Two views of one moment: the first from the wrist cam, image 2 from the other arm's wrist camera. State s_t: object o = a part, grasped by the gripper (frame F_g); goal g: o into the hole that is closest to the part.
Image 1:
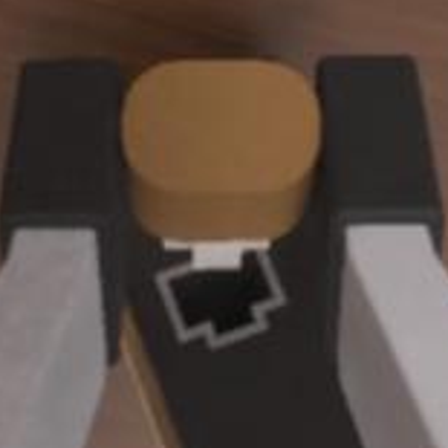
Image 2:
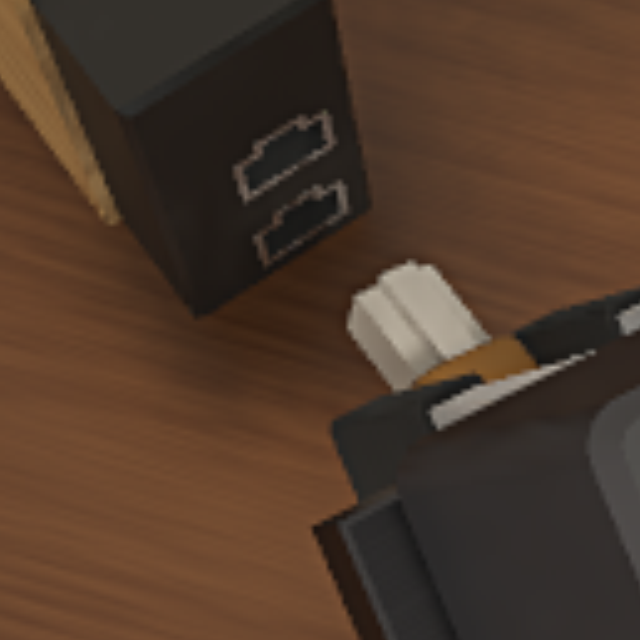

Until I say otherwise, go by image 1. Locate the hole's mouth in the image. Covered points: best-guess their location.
(220,289)
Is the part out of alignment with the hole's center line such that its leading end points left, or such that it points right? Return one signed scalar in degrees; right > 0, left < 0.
-1.2
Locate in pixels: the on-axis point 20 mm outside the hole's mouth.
(219,244)
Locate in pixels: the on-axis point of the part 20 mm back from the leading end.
(218,168)
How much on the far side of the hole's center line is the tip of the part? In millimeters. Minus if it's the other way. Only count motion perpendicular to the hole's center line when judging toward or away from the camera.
1.7
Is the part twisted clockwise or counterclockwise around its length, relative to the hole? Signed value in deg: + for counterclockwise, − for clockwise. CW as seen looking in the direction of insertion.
-20.1
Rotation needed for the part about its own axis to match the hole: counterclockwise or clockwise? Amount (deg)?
counterclockwise, 20.1°
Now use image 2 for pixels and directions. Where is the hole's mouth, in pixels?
(285,156)
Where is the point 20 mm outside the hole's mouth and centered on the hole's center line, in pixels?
(372,267)
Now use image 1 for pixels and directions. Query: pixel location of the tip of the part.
(215,221)
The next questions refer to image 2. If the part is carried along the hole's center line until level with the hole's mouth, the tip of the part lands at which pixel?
(285,163)
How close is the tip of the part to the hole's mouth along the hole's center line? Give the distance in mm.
23.5 mm
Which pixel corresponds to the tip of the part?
(387,294)
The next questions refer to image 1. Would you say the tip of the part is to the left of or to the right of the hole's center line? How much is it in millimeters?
left, 0.4 mm
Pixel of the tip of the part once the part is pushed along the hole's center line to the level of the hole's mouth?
(217,275)
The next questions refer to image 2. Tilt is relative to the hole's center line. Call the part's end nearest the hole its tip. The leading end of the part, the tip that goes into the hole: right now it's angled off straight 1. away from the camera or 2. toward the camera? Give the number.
1
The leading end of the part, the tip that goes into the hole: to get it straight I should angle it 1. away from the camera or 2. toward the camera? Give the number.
2
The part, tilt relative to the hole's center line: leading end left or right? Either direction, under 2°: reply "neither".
neither
